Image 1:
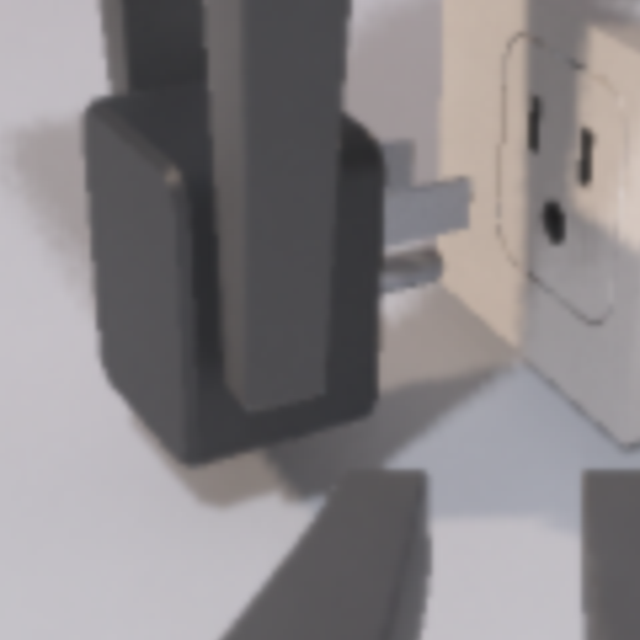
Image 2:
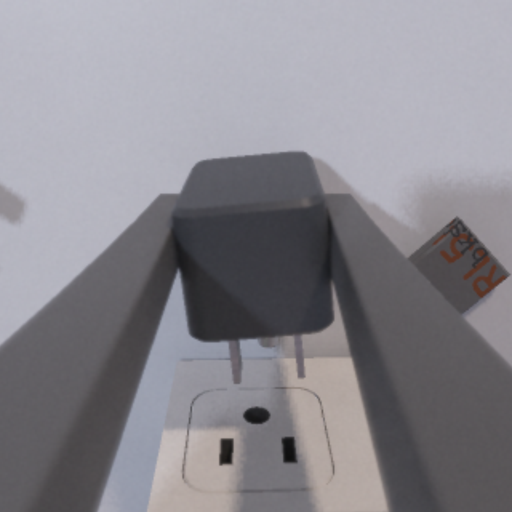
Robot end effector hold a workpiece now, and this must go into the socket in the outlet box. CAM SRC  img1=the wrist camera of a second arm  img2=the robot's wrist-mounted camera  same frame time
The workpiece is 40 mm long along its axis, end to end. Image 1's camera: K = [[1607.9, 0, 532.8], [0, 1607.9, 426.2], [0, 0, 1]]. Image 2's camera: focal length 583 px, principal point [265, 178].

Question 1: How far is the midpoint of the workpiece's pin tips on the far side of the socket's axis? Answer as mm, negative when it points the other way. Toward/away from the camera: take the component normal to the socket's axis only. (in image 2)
4.0
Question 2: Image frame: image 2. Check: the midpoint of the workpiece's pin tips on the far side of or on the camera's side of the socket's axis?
Far side
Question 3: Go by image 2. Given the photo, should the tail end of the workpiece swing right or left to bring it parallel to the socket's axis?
Right
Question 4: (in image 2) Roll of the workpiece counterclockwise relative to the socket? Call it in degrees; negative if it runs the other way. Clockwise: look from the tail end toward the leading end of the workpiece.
-2
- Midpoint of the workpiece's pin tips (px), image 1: [438, 219]
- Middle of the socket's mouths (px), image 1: [557, 179]
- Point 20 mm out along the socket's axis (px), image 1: [414, 204]
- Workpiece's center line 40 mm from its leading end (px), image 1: [134, 288]
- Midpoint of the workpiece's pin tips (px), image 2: [269, 358]
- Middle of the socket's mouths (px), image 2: [257, 433]
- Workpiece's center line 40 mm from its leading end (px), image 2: [249, 176]
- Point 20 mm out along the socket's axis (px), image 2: [256, 348]
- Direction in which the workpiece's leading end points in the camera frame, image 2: [0.10, 0.96, 0.26]
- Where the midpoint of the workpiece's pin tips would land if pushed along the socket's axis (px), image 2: [269, 420]
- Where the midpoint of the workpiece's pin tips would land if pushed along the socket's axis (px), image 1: [544, 200]
